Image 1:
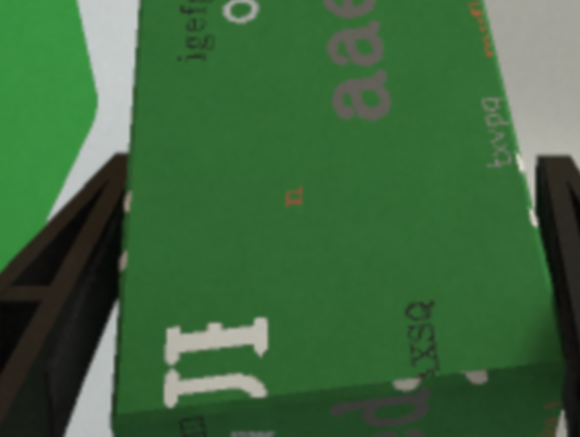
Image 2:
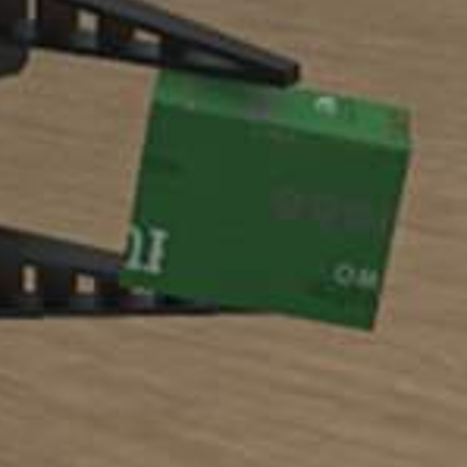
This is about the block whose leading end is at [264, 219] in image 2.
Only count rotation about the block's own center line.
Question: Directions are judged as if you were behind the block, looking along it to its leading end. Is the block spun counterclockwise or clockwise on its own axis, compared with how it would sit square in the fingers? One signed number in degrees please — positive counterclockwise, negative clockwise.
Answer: 8
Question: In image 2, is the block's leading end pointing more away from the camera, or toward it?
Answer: toward
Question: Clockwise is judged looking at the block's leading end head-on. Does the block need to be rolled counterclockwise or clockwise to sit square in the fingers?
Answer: counterclockwise
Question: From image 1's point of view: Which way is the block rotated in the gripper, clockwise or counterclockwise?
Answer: counterclockwise
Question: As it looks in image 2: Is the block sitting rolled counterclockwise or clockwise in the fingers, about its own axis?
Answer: clockwise
